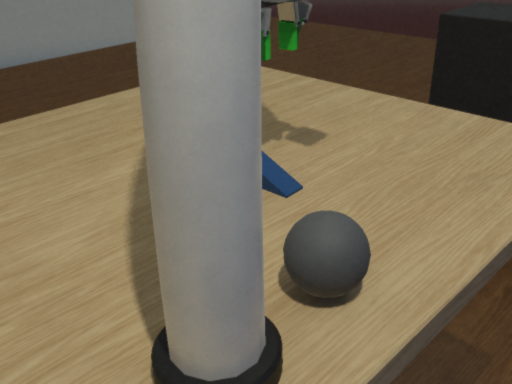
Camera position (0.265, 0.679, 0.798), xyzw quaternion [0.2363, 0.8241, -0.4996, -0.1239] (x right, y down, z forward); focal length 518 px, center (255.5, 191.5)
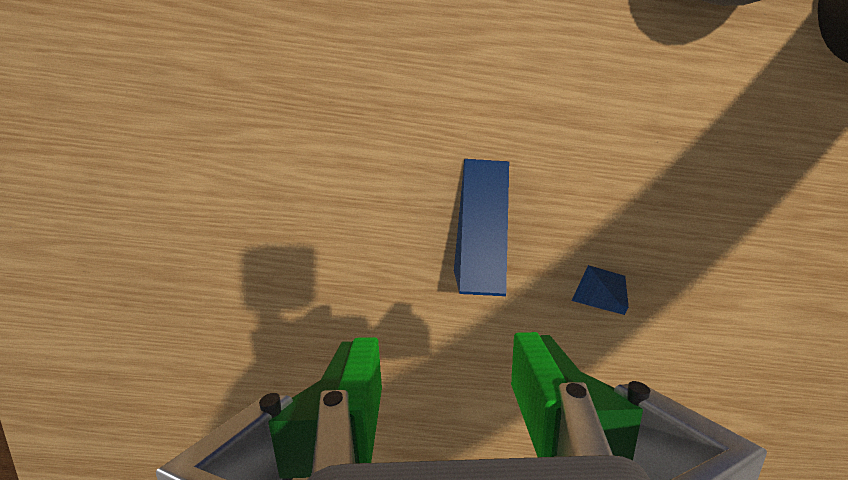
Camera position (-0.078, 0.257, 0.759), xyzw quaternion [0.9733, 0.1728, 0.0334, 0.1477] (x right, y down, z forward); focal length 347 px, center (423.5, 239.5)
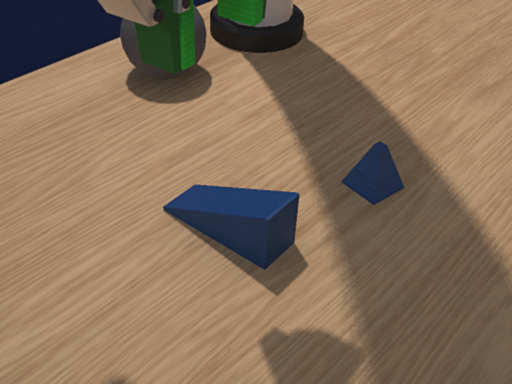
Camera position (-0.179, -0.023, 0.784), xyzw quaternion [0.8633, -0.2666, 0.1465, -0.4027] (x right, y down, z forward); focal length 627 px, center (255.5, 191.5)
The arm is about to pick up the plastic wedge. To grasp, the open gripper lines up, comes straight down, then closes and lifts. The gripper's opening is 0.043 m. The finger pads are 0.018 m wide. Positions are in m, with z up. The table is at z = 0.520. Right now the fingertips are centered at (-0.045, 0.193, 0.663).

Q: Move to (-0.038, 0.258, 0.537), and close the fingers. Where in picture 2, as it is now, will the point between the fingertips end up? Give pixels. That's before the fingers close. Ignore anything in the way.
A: (480, 152)

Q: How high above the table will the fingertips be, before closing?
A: 0.017 m

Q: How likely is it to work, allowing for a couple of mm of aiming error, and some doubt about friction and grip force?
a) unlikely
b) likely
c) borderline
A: a

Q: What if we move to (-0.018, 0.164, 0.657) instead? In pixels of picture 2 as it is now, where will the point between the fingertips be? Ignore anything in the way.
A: (486, 434)

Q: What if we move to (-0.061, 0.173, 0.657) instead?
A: (383, 384)

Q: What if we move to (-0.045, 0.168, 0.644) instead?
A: (419, 382)

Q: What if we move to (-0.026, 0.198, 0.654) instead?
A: (500, 350)
